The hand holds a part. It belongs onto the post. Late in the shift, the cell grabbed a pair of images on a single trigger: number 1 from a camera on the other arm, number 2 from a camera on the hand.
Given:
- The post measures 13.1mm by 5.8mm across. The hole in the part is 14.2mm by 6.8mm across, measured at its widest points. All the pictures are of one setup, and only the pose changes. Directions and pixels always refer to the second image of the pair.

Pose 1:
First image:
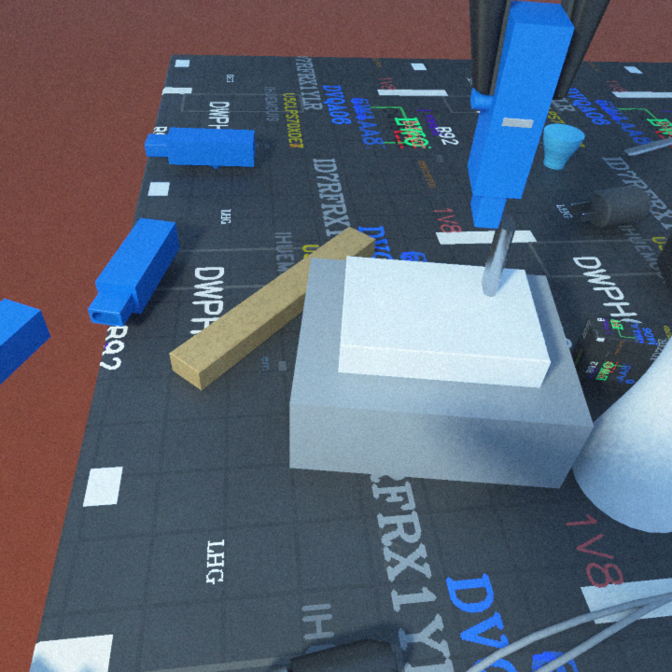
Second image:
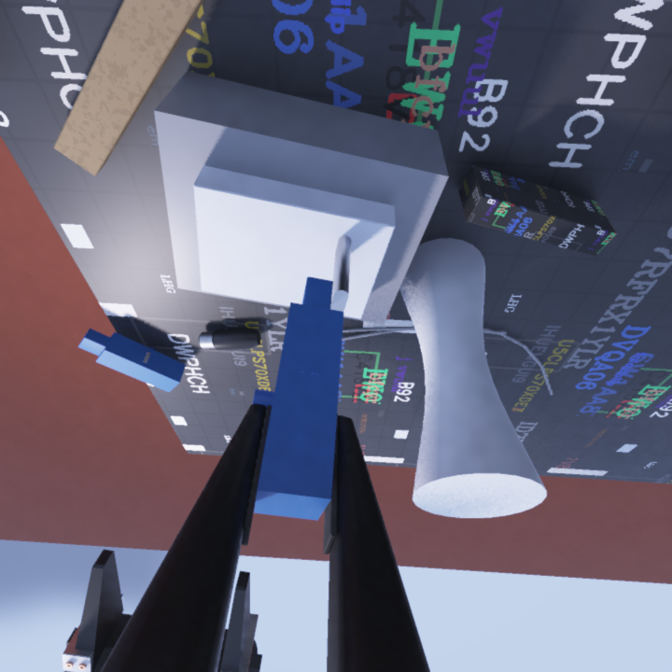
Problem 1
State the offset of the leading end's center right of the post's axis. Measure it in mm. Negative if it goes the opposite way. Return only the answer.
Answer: -9.0

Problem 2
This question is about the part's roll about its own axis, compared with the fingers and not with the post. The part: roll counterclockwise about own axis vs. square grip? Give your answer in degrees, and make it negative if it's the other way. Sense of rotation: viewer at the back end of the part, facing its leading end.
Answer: 0

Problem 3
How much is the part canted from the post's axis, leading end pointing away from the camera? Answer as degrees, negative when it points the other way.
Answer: -2

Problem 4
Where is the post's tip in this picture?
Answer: (339, 302)

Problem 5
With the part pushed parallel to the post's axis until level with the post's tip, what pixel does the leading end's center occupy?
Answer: (316, 292)

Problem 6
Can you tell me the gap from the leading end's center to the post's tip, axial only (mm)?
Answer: 0.5 mm

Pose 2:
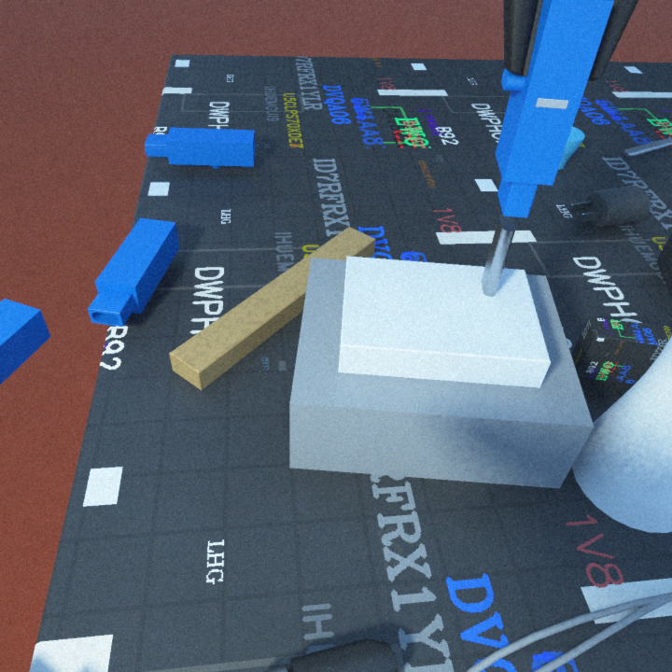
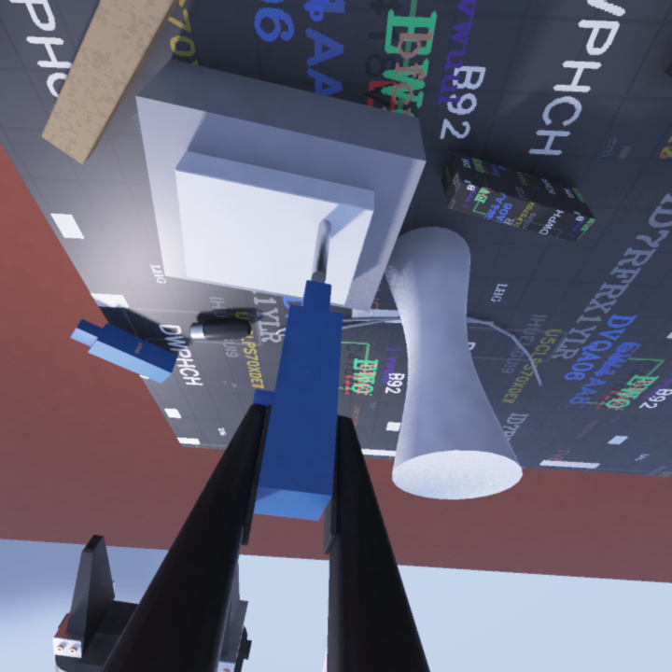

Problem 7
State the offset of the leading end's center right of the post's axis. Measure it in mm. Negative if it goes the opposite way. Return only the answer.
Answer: 0.0

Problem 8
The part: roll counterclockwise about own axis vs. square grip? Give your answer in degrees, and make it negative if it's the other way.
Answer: 0

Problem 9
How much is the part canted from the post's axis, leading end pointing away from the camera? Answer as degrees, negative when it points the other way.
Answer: 0

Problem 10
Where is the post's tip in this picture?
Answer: (317, 283)

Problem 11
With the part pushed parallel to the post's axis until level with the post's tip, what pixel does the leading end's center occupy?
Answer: (317, 283)

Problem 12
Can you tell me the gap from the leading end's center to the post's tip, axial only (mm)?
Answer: 8.0 mm

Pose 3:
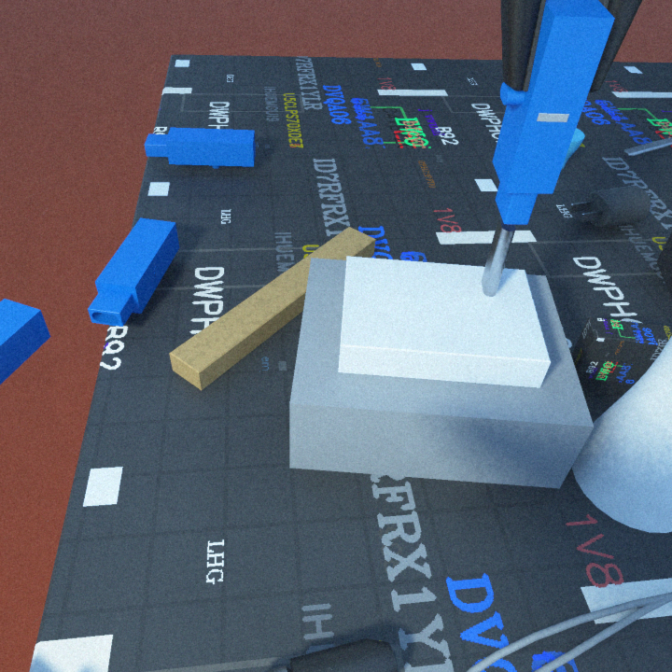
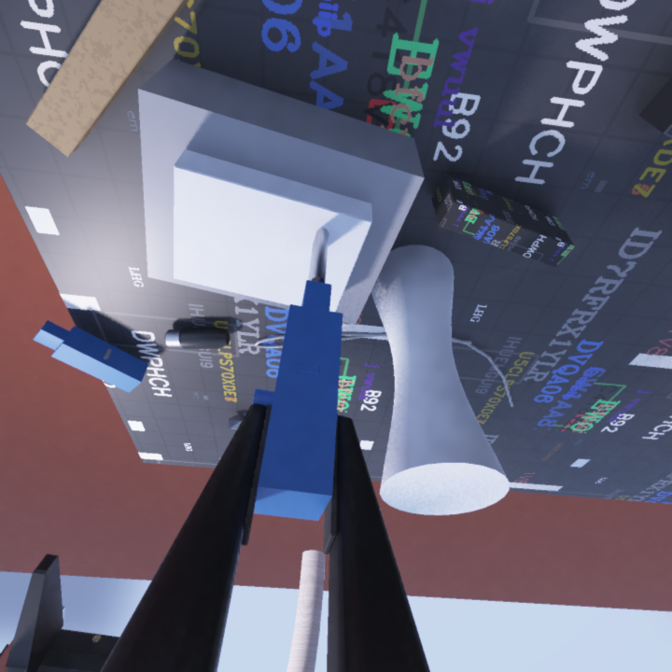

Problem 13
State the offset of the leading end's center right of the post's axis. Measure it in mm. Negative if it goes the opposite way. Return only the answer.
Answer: 0.4

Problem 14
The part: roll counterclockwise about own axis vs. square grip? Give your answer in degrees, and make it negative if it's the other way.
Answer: 0

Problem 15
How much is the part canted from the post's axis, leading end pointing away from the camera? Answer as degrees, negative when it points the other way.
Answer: -3

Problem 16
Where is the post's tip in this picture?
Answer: (315, 289)

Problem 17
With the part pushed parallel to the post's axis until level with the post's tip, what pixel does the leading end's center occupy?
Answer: (316, 289)

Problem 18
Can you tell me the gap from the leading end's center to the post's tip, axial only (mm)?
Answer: 4.9 mm

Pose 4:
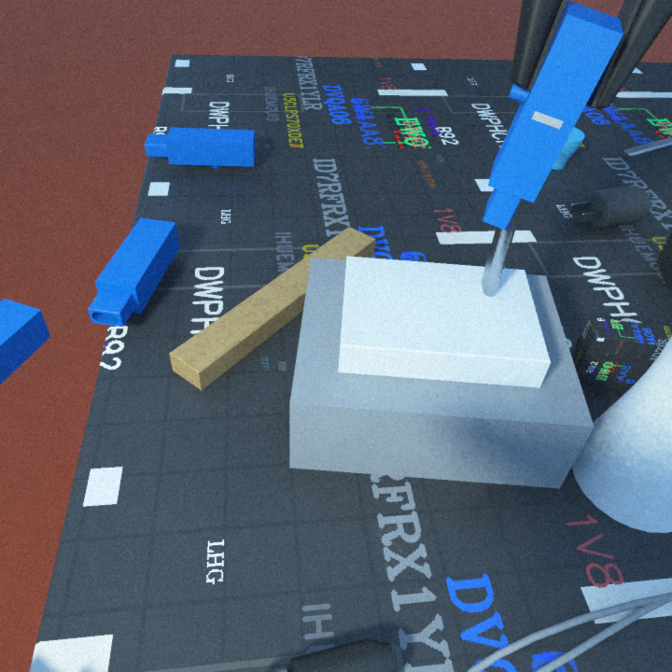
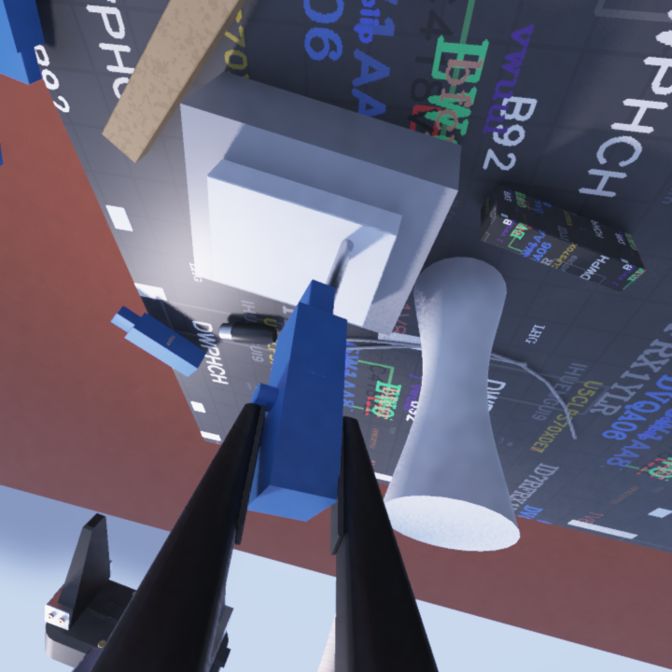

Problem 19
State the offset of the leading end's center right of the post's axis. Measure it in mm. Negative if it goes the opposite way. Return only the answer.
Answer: -4.9

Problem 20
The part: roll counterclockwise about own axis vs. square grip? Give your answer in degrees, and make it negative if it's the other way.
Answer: -14

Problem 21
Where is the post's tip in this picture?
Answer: (326, 302)

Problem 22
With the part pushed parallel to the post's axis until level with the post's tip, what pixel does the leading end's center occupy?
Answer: (316, 295)

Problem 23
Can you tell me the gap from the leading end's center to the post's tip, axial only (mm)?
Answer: 1.3 mm

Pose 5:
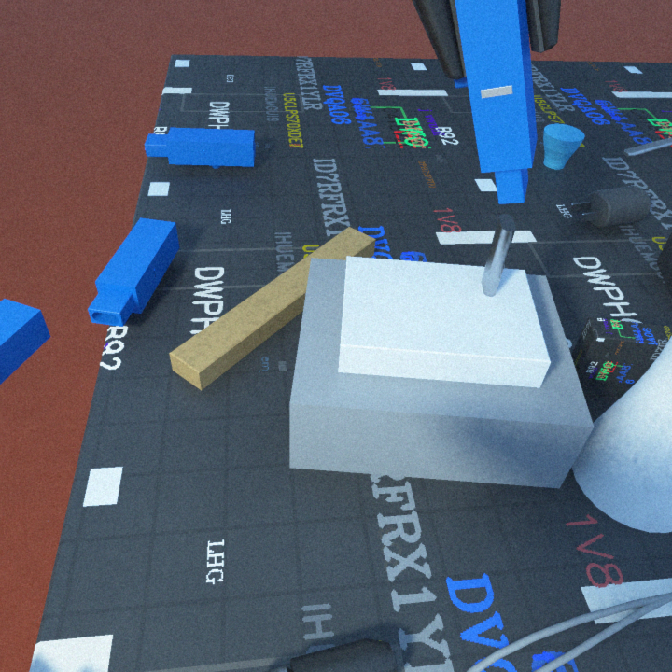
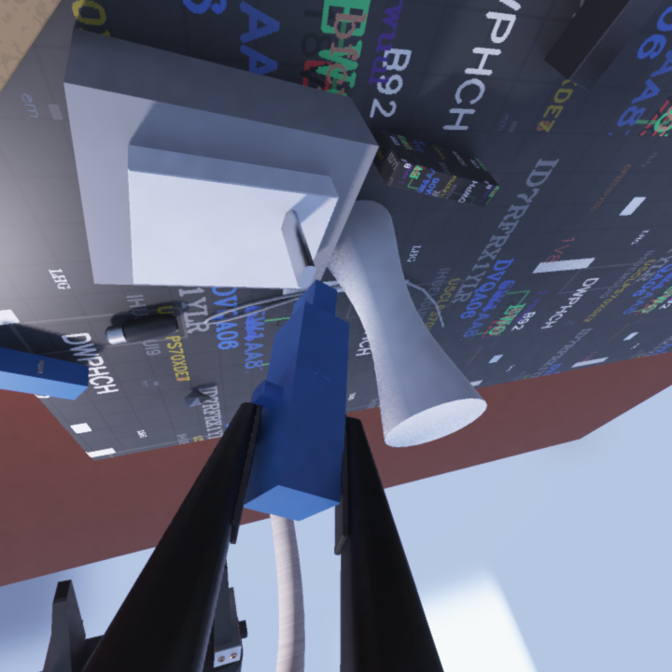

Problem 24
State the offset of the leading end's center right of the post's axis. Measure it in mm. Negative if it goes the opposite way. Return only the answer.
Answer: 0.9

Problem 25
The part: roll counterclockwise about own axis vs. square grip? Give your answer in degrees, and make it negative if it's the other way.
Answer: -23

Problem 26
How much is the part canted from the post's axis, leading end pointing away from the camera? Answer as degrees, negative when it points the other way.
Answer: 10

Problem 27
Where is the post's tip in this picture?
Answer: (306, 277)

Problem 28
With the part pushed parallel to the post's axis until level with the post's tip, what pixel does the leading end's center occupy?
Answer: (307, 273)

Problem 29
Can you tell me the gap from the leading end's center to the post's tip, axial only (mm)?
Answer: 13.0 mm
